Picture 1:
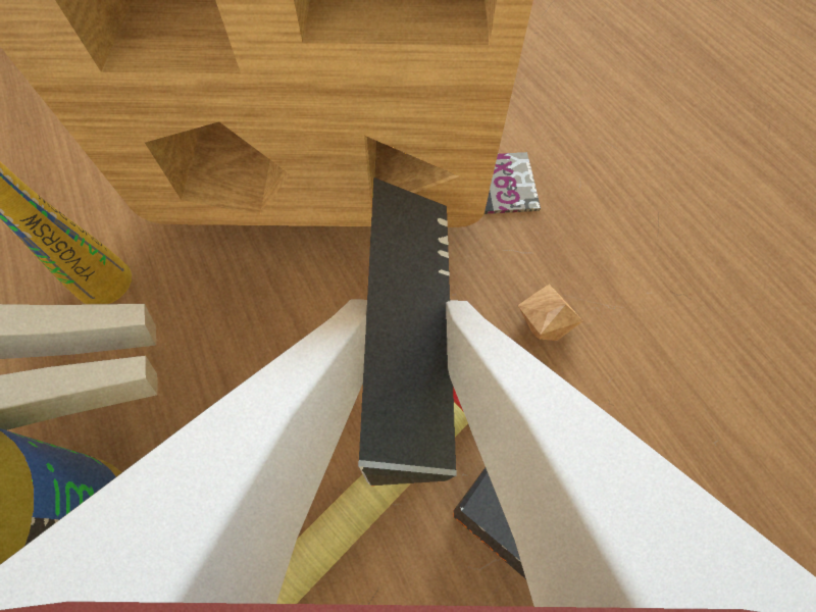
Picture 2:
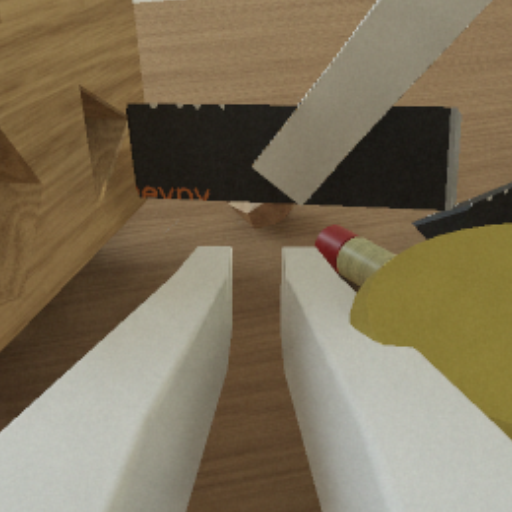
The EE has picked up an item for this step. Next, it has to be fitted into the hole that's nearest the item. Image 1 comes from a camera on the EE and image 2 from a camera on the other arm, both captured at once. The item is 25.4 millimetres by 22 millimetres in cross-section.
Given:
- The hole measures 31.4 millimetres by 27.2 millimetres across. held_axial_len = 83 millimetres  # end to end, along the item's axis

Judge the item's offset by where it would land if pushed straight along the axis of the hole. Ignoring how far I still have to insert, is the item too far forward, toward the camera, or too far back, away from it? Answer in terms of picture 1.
It's too far back.
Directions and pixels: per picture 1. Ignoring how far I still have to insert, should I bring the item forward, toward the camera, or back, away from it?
I should bring it forward.
